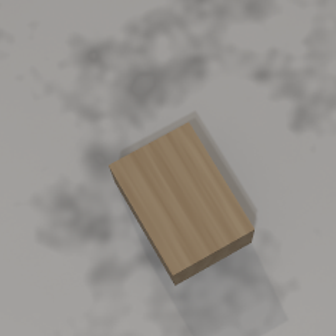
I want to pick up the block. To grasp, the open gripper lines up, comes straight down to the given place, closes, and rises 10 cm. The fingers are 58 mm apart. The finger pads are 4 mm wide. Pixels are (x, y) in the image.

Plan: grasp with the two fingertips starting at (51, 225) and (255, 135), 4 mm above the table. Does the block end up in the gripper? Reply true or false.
true
